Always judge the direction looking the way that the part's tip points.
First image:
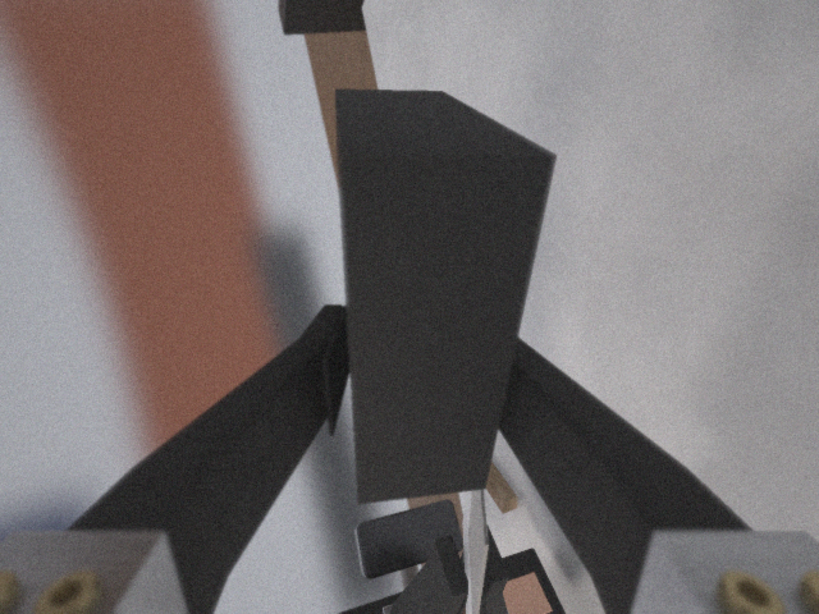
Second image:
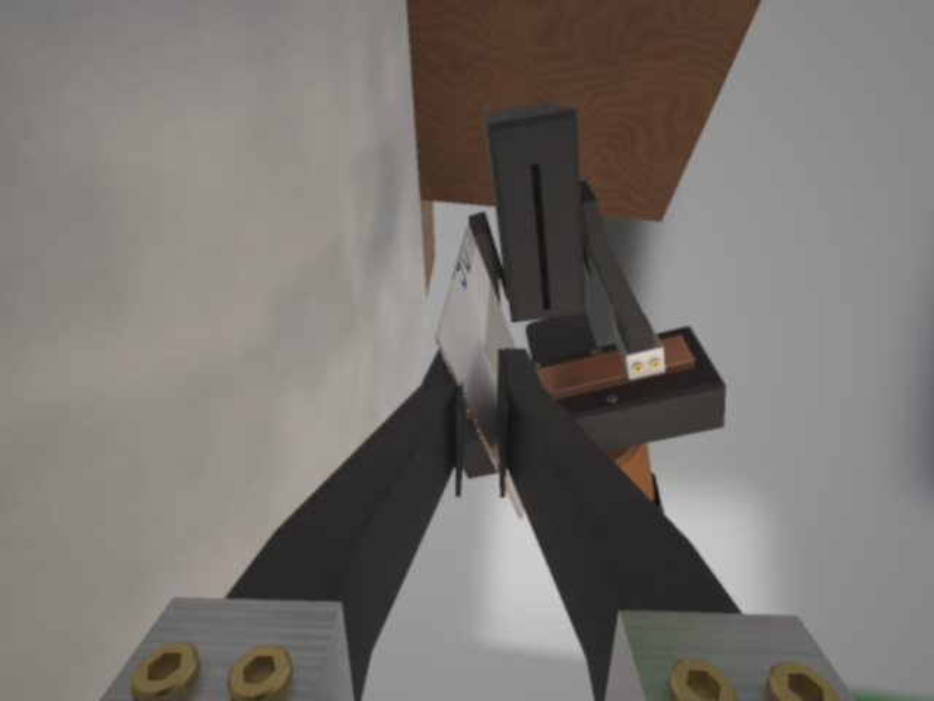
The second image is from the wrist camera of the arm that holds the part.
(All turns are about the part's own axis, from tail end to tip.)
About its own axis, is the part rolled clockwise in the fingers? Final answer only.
No
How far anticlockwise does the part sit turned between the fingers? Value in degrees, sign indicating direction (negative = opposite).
21.2
